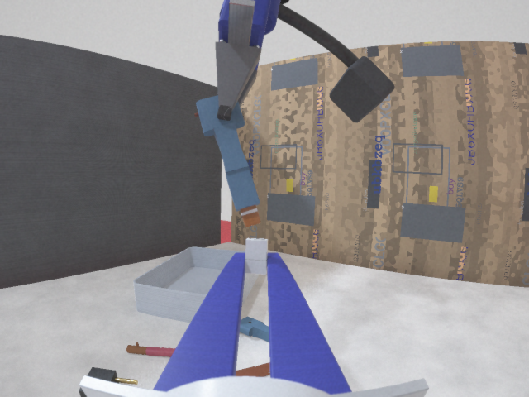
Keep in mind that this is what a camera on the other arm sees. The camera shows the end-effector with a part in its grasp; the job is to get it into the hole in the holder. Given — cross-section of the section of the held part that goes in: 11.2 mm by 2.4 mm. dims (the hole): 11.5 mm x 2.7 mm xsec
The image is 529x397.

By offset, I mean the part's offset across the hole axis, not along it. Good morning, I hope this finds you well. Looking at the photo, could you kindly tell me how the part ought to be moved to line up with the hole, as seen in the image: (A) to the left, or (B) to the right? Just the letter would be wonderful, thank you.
B

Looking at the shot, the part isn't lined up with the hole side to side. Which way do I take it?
Right

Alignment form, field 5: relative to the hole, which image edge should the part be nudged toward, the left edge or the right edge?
Right edge

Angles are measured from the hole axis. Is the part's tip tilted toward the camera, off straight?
Yes.

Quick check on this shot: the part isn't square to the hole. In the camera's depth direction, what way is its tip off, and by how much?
Toward the camera, 9°

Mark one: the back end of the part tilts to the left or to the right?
left

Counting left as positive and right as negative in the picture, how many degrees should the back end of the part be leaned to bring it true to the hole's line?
-19°

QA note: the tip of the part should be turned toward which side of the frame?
Left
